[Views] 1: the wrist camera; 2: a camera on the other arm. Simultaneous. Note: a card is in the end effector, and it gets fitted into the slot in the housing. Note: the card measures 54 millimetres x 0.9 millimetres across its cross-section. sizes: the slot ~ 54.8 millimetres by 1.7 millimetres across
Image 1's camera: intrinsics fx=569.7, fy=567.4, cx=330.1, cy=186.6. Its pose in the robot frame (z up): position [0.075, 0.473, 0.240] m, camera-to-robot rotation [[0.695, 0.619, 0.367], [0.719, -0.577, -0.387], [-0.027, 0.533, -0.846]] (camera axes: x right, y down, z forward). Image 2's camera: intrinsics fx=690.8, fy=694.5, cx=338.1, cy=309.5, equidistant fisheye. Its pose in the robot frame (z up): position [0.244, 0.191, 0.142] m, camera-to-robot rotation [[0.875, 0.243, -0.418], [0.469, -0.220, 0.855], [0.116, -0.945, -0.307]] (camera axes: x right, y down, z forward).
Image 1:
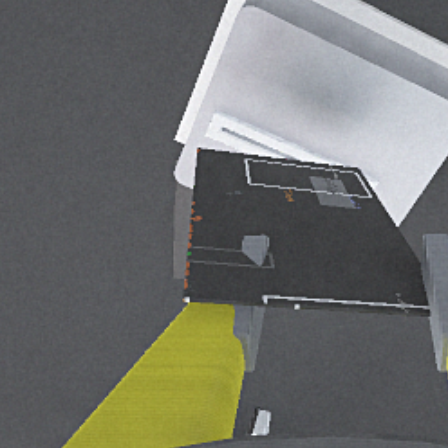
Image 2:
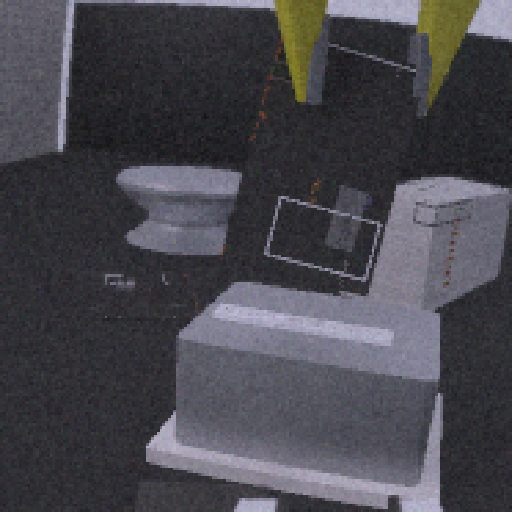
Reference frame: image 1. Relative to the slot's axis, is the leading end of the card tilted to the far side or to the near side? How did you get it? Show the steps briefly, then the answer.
Leading end at (280, 159)
50 mm back along its center line: (301, 226)
If it were straight, that would be at (261, 254)
The difference has a component of 30.7 px to the near side
At about 3.12 px/mm, that's 30.7 / 3.12 = 9.8 mm
Its back end leans asin(9.8 / 50) = 11° that way, so its leading end points to the far side
Answer: far side
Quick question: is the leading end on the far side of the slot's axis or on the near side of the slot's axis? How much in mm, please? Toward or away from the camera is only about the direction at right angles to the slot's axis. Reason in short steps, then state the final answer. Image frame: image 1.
Image 1: leading end at (280, 159), slot at (293, 160)
Image 2: leading end at (294, 278), slot at (303, 320)
Let g be the gap along the axis, d the offset away from image 1's camera, and s the offset to the right in image 1
s ≈ -4.3 mm
In image 1 it looks 0.3 mm out along the axis: 0.5 g + 0.87 d + 0.02 s = 0.3
In image 2 it looks 14.5 mm out along the axis: 0.94 g - 0.33 d + 0.03 s = 14.5
Solving: g = 13.1 mm, d = -7.1 mm
Answer: near side, 7.1 mm
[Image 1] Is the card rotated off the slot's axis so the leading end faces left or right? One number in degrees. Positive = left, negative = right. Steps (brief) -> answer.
Leading end at (280, 159)
50 mm back along its center line: (301, 226)
If it were straight, that would be at (261, 254)
The difference has a component of 34.1 px right
At about 3.96 px/mm, that's 34.1 / 3.96 = 8.6 mm
Its back end leans asin(8.6 / 50) = 10° that way, so its leading end points left
Answer: 10
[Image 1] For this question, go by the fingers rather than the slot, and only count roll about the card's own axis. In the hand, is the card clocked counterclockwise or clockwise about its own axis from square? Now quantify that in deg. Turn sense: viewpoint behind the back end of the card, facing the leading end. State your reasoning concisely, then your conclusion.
Across its leading end, its midline runs from (201, 149) to (354, 168)
Square in the fingers, that would run from (201, 166) to (356, 152)
So it's rolled about 13° clockwise
Answer: clockwise, 13°
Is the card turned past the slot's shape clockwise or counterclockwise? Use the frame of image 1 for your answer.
counterclockwise
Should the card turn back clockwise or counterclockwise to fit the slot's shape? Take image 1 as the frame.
clockwise
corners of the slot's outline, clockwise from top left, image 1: (223, 128), (361, 187), (358, 190), (222, 132)
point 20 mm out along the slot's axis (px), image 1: (288, 190)
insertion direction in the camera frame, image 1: [0.03, -0.53, 0.85]
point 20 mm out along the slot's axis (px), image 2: (309, 265)
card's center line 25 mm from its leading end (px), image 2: (312, 209)
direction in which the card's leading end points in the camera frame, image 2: [-0.26, 0.96, 0.09]
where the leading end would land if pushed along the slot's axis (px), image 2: (290, 313)
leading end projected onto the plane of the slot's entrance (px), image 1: (284, 140)
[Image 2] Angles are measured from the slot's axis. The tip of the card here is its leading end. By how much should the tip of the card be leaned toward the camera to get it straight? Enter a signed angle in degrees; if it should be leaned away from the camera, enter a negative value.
-12°
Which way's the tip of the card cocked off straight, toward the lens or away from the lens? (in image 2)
Toward
